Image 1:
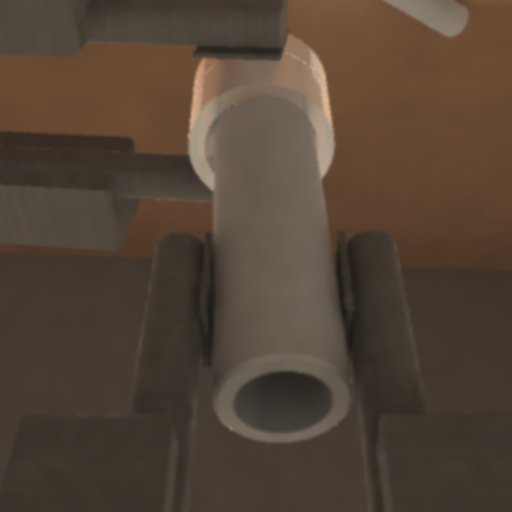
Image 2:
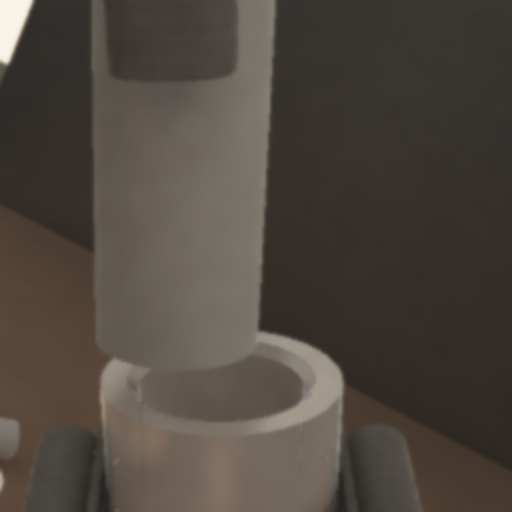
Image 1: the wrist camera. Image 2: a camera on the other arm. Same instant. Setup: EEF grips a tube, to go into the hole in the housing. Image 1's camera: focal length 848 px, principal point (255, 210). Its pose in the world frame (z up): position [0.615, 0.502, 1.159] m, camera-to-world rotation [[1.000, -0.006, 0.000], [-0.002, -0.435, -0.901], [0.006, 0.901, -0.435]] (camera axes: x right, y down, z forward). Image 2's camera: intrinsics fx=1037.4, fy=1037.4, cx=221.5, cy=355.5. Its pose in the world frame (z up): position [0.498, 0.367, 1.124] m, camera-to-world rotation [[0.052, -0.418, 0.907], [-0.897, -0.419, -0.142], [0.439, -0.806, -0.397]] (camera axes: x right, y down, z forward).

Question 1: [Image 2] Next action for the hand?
Tilt the tube's back end 2 degrees left, pivoting on its tip. Shift the tube 5.6 mm right and 1.0 mm toward the camera. Then guide it straight in.
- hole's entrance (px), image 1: (261, 148)
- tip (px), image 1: (264, 138)
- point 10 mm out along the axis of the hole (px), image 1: (261, 176)
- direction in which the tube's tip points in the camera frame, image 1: [-0.03, -0.64, 0.76]
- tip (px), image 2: (176, 337)
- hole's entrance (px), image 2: (221, 377)
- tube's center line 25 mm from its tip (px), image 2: (180, 138)
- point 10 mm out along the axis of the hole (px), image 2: (221, 303)
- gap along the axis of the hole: 5.1 mm
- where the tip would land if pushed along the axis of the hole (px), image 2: (177, 374)
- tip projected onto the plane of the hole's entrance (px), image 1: (264, 125)
